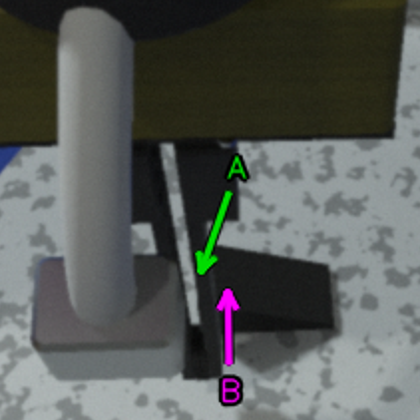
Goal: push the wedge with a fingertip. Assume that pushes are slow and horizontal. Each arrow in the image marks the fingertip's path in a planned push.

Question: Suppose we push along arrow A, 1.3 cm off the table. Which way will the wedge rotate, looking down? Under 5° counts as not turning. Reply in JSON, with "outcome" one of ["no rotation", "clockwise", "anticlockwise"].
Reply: {"outcome": "anticlockwise"}
